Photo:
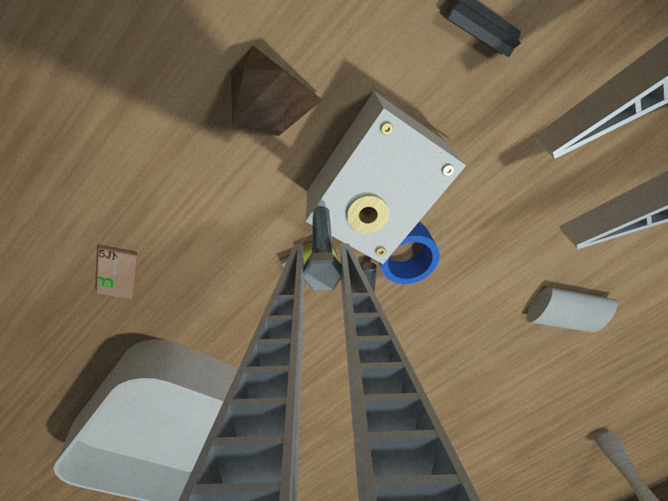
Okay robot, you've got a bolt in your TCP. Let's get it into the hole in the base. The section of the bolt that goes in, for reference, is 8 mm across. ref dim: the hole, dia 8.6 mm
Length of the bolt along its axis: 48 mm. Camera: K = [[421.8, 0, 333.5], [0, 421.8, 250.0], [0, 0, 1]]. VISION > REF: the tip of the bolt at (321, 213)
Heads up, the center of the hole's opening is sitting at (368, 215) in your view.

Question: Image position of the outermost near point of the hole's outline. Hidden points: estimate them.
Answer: (367, 206)
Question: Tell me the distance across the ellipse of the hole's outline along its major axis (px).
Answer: 19 px
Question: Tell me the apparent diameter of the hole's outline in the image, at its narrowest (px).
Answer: 17 px
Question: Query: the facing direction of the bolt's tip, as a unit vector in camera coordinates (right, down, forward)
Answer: [-0.03, -0.53, 0.85]
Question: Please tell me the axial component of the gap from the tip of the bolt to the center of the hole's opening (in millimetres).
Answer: 2.0 mm
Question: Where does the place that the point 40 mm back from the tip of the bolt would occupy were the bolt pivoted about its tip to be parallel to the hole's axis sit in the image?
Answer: (323, 264)
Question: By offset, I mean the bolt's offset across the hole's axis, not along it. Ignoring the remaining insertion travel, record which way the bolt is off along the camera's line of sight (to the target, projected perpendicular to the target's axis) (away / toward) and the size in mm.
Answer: Toward, 4.9 mm
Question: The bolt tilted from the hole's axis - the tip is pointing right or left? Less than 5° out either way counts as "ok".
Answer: ok
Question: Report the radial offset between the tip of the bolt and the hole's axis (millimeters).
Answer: 20.7 mm
